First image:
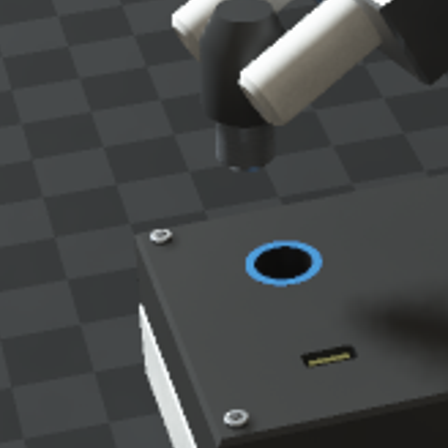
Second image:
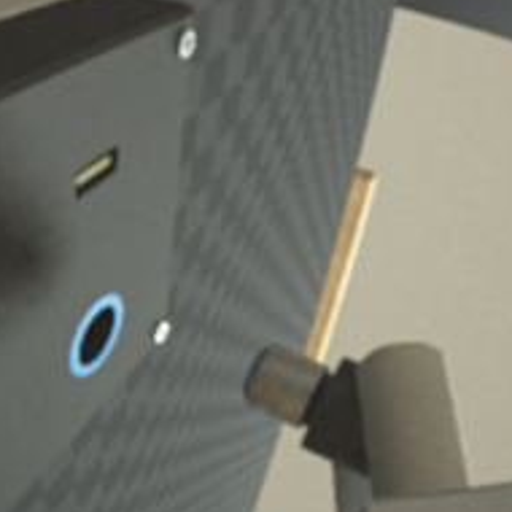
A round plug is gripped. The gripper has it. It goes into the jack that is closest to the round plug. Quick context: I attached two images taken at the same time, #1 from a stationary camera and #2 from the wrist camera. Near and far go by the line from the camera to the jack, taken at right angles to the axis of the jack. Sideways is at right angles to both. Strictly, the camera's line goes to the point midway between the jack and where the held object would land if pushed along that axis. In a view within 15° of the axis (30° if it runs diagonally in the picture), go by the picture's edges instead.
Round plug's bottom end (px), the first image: [245, 161]
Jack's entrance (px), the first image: [283, 262]
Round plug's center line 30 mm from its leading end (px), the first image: [244, 38]
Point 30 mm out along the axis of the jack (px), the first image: [276, 150]
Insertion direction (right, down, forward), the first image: [0.09, 0.84, 0.53]
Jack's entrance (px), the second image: [97, 335]
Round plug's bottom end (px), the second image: [254, 370]
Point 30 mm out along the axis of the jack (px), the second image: [238, 402]
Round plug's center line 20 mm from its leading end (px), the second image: [353, 415]
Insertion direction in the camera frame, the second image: [-0.90, -0.31, 0.31]
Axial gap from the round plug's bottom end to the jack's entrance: 2.96 cm
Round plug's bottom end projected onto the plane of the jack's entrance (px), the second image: [118, 309]
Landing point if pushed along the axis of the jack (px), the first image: [253, 272]
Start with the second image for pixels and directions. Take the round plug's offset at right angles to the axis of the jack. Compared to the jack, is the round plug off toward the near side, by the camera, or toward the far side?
Toward the far side, 3.5 mm.
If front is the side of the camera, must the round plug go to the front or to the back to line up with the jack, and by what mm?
To the front, 3.5 mm.
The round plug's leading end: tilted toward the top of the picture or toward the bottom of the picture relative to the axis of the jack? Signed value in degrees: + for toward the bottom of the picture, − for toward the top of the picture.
-3
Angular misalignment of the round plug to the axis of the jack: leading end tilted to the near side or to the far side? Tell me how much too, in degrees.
Far side, 2°
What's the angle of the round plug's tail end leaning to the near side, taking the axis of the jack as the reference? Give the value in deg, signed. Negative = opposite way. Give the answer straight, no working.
+2
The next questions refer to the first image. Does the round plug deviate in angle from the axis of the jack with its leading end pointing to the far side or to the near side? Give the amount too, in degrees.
Near side, 1°
